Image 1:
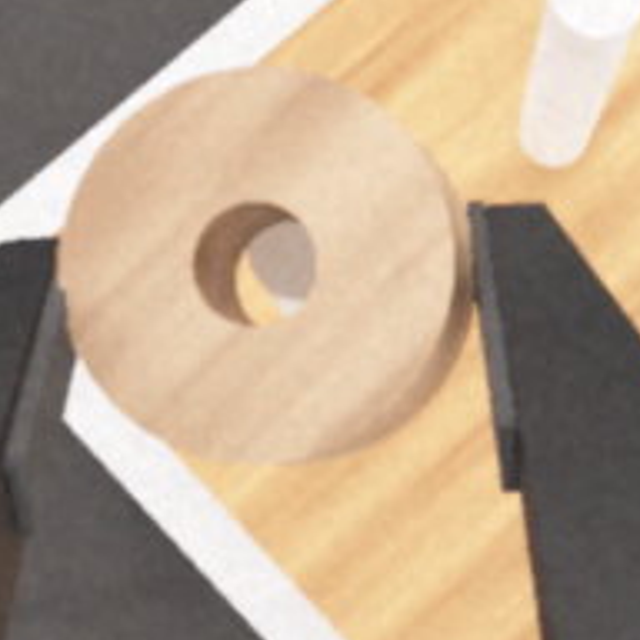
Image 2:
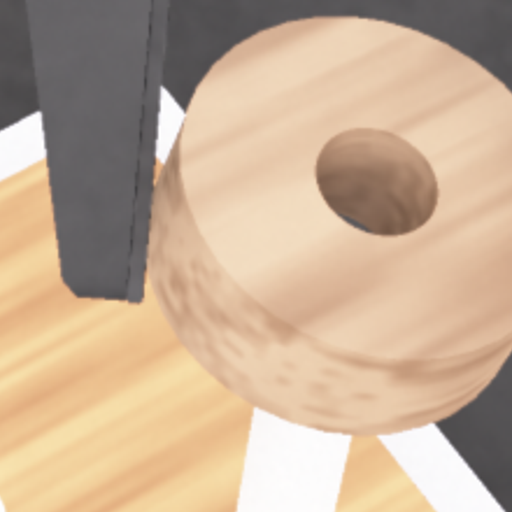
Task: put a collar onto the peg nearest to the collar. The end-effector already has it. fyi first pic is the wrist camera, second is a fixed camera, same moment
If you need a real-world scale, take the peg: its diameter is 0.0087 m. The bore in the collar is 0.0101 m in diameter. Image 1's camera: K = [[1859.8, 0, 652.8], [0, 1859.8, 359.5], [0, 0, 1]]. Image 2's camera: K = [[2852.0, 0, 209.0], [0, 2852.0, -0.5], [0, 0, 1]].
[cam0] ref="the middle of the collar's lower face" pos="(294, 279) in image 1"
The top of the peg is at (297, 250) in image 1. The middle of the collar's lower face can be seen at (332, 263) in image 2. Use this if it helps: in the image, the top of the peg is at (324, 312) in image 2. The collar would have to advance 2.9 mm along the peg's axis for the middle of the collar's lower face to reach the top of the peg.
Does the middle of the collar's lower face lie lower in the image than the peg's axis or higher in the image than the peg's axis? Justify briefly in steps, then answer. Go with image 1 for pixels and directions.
Leading end at (294, 279), peg at (297, 250)
Gap along the axis ≈ 2.9 mm
Pushed straight on, it lands at (297, 283)
Its miss has a component of 32.8 px toward the bottom of the picture
Scale that way ≈ 11.28 px/mm
Offset = 32.8 / 11.28 = 2.9 mm
Answer: lower
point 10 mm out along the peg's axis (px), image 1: (288, 234)
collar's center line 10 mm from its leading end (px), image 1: (263, 267)
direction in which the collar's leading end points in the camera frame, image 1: [0.06, 0.06, 1.00]
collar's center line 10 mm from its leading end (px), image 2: (367, 198)
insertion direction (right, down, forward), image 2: [-0.07, 0.61, 0.79]
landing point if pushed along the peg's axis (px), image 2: (328, 282)
